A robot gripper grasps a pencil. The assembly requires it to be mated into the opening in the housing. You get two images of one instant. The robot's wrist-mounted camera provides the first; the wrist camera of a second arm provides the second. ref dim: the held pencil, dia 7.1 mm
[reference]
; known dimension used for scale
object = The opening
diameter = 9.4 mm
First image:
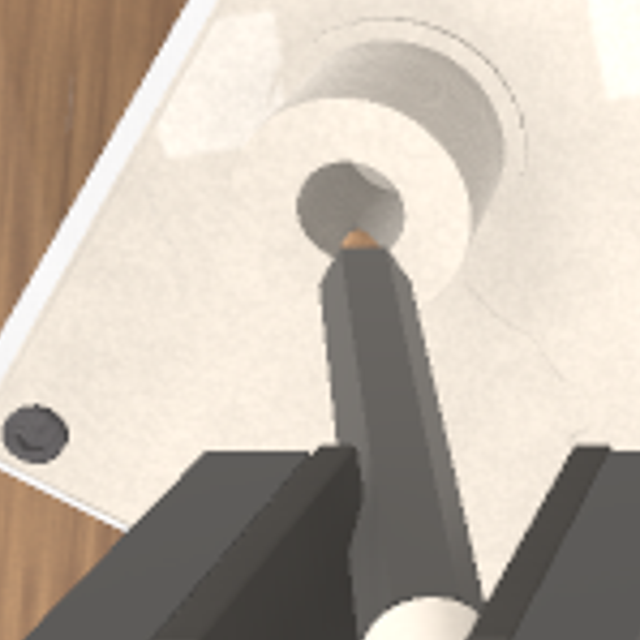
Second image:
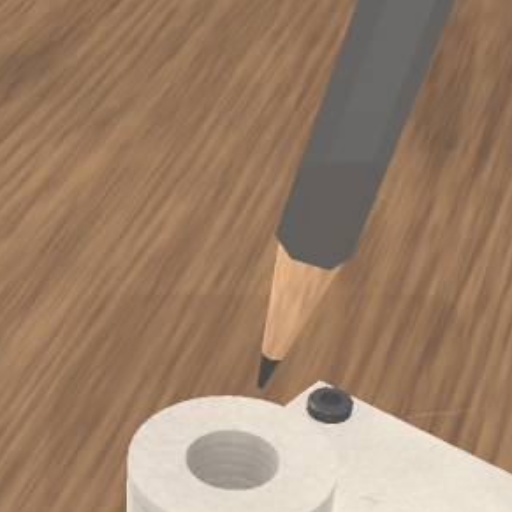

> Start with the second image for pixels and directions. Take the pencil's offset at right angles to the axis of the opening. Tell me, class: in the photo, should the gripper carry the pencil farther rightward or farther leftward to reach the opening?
It should carry it farther leftward.
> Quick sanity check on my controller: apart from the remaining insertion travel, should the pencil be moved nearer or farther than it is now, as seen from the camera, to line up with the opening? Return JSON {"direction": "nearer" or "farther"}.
{"direction": "nearer"}
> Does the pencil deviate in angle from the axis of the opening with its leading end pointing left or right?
left
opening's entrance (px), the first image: (351, 212)
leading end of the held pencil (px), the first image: (356, 229)
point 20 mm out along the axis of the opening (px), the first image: (307, 277)
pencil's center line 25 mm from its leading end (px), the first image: (371, 317)
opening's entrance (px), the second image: (232, 459)
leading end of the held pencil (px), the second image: (260, 385)
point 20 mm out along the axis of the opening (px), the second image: (247, 287)
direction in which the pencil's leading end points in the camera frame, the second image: [-0.23, 0.68, 0.69]
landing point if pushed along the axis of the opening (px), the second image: (253, 456)
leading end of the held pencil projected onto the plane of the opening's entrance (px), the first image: (373, 203)
